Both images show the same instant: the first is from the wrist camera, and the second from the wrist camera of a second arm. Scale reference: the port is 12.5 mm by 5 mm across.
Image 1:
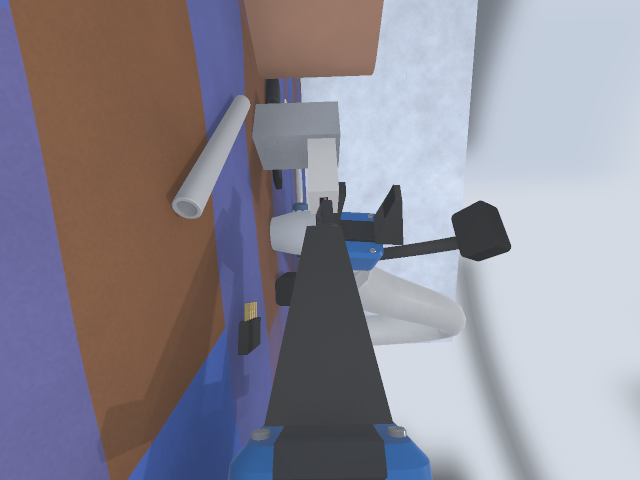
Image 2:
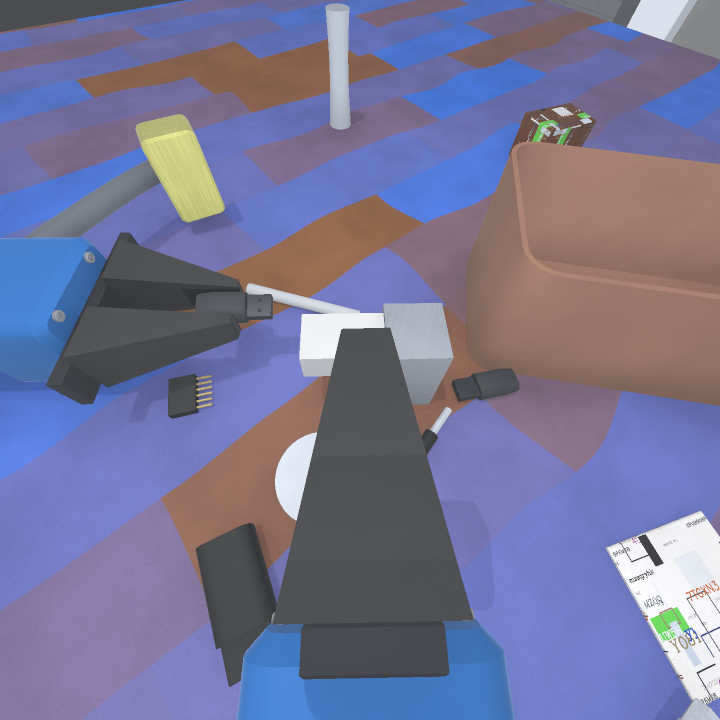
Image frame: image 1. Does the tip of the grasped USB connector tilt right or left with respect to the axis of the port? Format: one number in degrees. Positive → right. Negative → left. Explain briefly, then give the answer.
Tip at (324, 206)
10 mm back along its center line: (325, 225)
If it were straight, that would be at (324, 225)
The difference has a component of 0.7 px right
At about 2.21 px/mm, that's 0.7 / 2.21 = 0.3 mm
Its back end leans asin(0.3 / 10) = 2° that way, so its tip points left
Final answer: -2
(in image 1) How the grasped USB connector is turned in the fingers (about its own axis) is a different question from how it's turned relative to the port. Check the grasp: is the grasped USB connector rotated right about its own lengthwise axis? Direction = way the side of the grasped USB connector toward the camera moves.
Yes
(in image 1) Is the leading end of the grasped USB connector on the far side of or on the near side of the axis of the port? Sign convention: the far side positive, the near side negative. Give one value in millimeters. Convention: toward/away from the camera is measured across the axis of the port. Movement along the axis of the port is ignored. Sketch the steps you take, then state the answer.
Image 1: tip at (324, 206), port at (323, 203)
Image 2: tip at (272, 306), port at (302, 345)
Let g be the gap along the axis, d the offset away from image 1's camera, and s the offset to the right in image 1
s ≈ 0.0 mm
In image 1 it looks 1.4 mm out along the axis: 0.85 g + 0.53 d = 1.4
In image 2 it looks -19.7 mm across the axis (down is positive): 0.84 d - 0.54 s = -19.7
Solving: g = 16.3 mm, d = -23.5 mm
Final answer: -23.5
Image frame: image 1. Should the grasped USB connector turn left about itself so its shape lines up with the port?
Yes
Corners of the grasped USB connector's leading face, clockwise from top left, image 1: (322, 199), (332, 200), (325, 212), (316, 212)
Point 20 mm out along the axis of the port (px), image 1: (325, 234)
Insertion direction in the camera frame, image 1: [-0.03, -0.91, 0.42]
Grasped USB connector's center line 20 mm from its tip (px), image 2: (230, 307)
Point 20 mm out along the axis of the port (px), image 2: (259, 346)
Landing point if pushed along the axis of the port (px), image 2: (305, 306)
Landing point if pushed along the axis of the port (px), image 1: (322, 177)
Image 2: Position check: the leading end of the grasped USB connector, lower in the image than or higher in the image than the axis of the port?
Higher
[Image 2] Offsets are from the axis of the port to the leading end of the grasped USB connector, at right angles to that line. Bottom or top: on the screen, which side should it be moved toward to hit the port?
bottom
